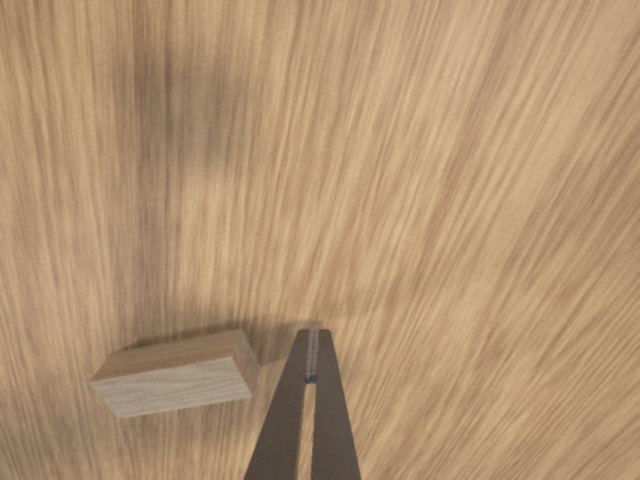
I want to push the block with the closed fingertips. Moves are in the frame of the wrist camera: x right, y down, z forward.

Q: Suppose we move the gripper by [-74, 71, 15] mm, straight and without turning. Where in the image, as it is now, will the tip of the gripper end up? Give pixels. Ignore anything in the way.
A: [165, 467]

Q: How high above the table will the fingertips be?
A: 29 mm

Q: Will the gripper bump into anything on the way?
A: Yes.

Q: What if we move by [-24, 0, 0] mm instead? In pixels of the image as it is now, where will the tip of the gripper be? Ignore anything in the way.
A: [261, 332]
